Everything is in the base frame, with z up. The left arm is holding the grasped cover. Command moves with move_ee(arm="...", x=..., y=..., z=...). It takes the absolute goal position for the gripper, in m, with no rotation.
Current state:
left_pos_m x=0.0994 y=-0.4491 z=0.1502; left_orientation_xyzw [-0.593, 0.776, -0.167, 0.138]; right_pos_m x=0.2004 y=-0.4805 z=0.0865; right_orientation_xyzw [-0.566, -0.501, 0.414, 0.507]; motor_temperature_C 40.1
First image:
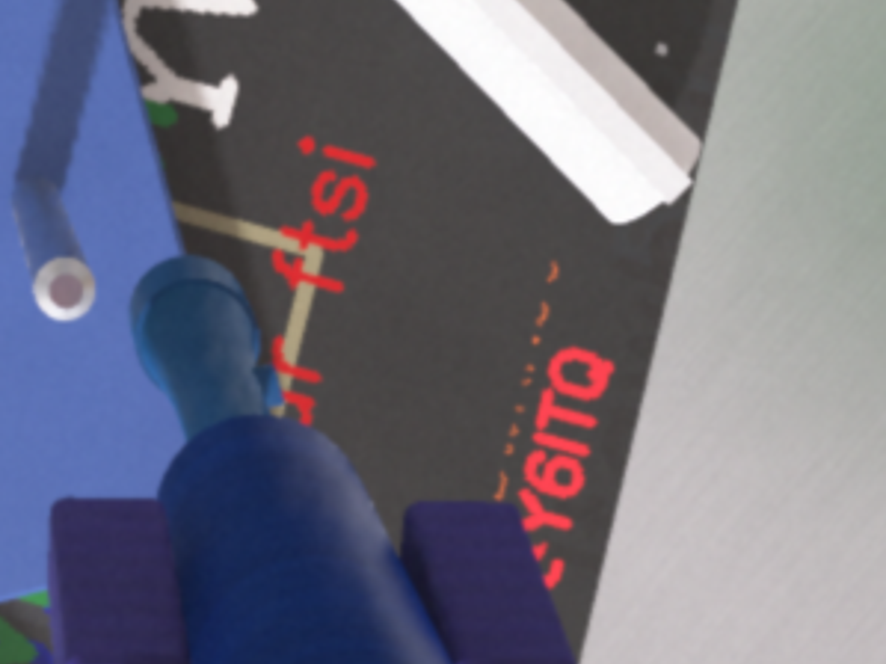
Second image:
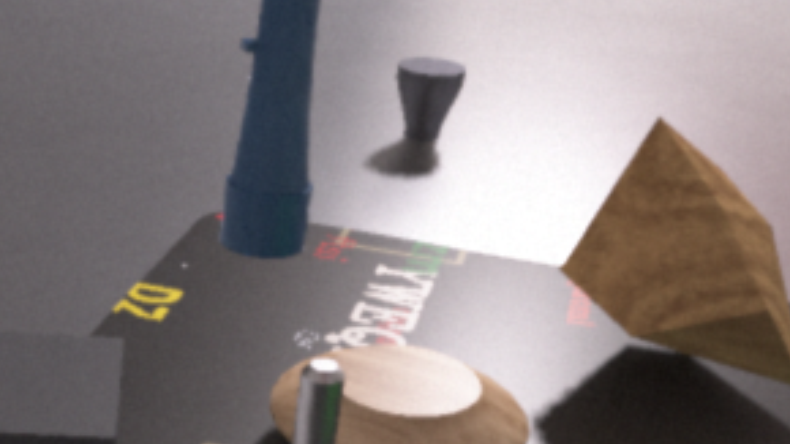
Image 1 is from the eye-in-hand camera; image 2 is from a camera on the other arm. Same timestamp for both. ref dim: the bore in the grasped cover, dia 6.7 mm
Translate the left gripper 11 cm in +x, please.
move_ee(arm="left", x=0.2094, y=-0.4491, z=0.1502)
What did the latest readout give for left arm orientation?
[-0.593, 0.776, -0.167, 0.138]
